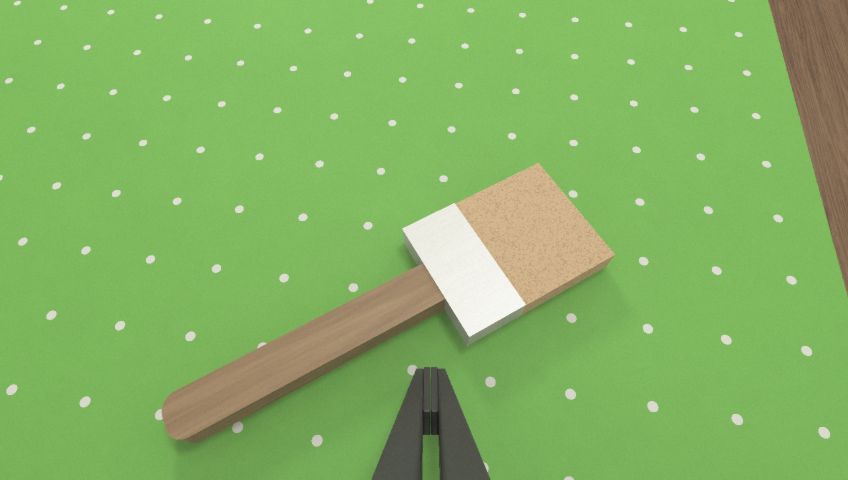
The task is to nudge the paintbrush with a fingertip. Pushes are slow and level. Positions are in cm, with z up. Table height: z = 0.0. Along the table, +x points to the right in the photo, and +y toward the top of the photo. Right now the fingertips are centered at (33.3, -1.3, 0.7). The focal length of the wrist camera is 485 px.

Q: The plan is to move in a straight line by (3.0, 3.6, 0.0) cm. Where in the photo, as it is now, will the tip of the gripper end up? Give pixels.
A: (501, 288)

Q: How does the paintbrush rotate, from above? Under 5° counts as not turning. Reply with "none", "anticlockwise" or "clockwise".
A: anticlockwise
